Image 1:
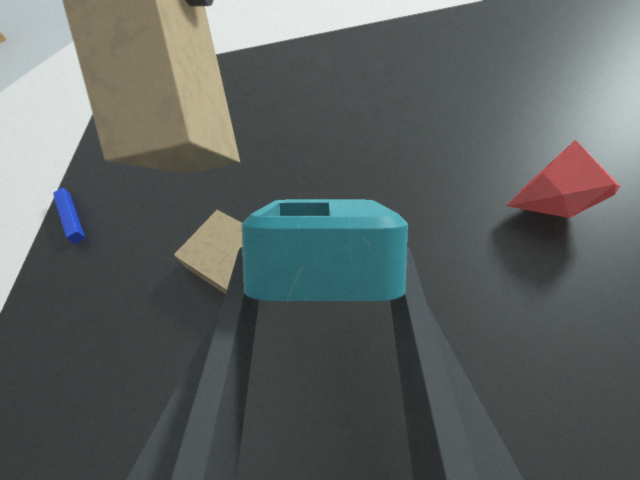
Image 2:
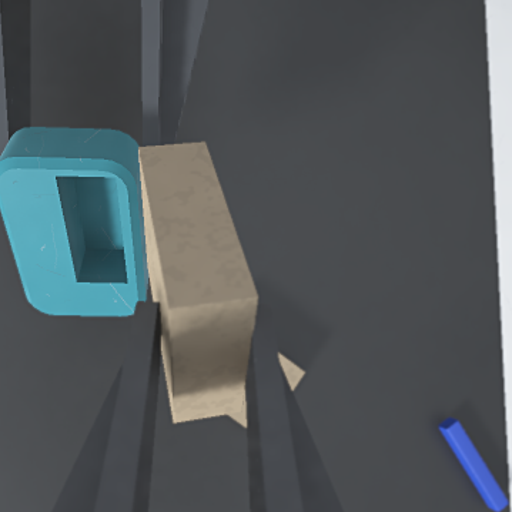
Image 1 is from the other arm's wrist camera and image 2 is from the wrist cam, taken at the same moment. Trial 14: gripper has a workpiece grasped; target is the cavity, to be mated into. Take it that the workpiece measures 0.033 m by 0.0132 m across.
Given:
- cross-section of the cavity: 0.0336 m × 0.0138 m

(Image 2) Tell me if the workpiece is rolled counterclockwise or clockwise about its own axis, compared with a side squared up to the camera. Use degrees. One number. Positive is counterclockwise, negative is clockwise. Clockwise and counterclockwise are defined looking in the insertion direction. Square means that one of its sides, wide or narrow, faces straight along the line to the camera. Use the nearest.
-9
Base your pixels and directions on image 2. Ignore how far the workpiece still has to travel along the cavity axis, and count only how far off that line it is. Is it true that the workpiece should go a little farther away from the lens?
Yes
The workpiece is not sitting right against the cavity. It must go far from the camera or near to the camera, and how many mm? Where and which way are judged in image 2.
Far from the camera, by 20 mm.
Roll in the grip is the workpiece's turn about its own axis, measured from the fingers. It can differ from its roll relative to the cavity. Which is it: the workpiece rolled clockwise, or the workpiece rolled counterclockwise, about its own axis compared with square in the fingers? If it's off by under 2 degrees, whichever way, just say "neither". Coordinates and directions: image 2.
neither
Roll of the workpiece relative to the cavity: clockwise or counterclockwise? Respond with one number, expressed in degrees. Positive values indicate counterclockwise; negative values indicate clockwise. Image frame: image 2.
0
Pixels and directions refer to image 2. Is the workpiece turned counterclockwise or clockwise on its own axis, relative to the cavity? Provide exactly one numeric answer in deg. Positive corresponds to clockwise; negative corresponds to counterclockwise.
0
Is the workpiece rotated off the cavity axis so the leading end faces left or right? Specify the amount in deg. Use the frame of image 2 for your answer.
left, 12 degrees
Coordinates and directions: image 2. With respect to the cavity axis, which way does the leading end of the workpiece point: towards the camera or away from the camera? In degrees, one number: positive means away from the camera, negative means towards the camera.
-1
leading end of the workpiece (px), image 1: [187, 162]
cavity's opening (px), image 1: [300, 208]
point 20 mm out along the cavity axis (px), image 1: [299, 120]
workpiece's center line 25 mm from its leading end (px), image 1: [155, 27]
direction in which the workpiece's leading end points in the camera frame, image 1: [0.20, 0.97, 0.11]
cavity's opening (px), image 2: [94, 234]
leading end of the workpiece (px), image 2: [173, 209]
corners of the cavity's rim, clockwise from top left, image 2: [55, 175], [115, 177], [127, 283], [76, 282]
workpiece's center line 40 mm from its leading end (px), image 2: [208, 359]
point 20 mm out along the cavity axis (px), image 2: [80, 290]
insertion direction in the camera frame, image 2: [-0.01, -0.69, 0.73]
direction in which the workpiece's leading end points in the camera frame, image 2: [-0.21, -0.72, 0.66]
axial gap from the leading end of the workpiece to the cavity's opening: 10 mm
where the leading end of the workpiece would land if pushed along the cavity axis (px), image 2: [176, 183]
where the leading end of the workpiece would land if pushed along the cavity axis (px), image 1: [191, 215]
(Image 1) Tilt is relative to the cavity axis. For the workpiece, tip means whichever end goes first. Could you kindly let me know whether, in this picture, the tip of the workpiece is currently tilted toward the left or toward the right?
The tip is tilted toward the right.
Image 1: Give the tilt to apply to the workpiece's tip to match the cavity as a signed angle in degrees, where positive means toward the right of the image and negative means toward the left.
-11°
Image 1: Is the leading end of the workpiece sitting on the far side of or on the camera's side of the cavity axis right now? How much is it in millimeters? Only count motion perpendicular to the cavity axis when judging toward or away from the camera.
camera's side, 11 mm
